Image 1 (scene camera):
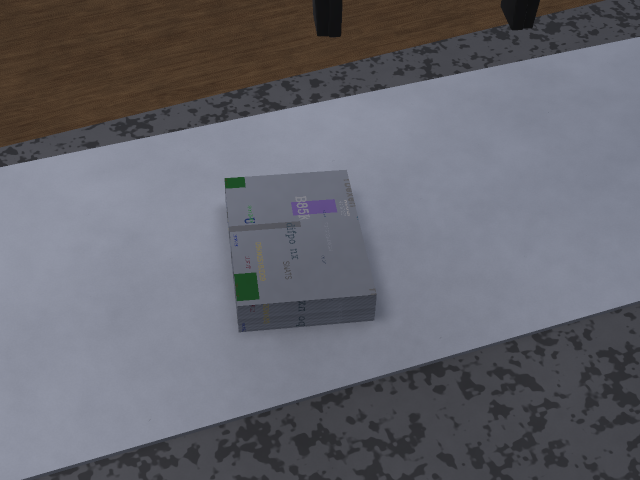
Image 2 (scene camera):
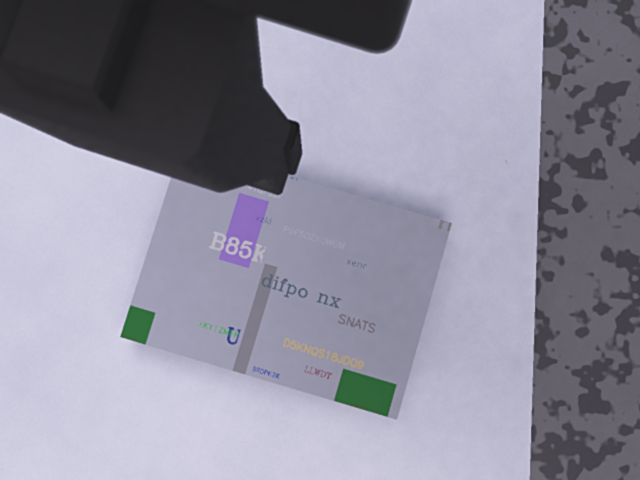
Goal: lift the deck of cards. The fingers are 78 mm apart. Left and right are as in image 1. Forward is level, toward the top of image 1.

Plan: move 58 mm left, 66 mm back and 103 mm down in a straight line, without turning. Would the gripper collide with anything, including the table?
No
